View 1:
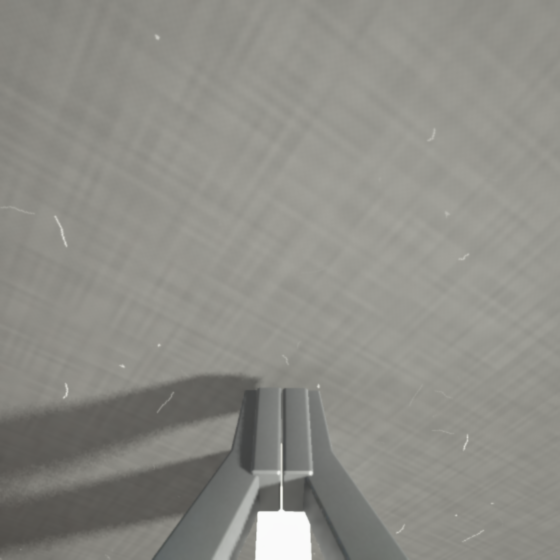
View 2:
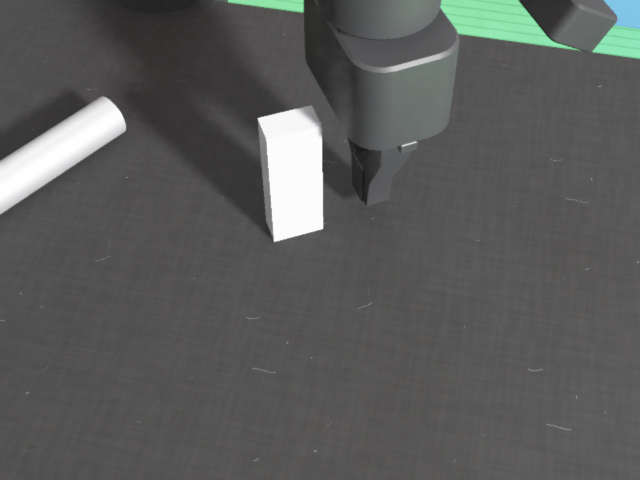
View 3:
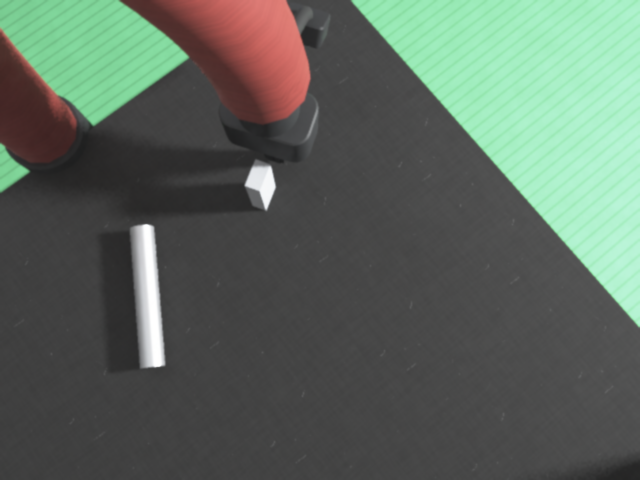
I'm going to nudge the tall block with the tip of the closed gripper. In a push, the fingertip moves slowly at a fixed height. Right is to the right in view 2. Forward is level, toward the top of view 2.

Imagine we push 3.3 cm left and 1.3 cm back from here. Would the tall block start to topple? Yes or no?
No
